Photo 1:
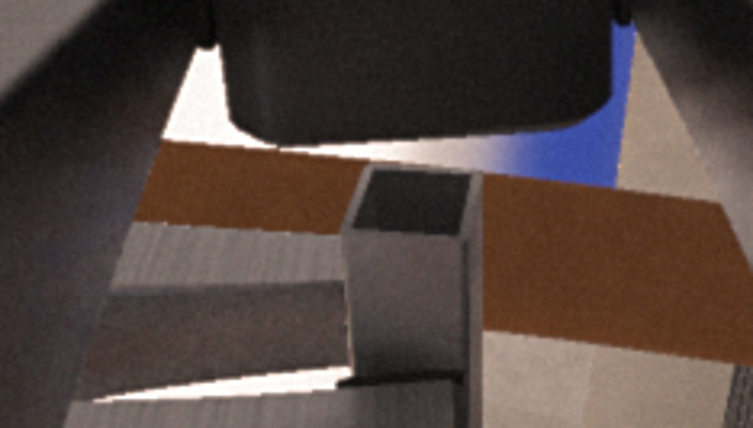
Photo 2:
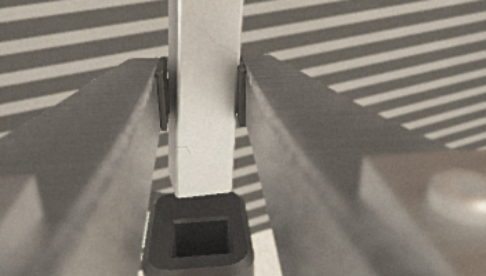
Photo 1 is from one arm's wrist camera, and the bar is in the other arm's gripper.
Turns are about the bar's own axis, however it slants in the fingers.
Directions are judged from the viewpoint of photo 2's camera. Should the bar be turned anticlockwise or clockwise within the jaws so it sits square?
Clockwise
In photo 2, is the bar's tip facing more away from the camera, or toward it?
Away
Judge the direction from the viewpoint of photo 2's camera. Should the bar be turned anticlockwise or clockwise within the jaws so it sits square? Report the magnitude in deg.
Clockwise, 11°
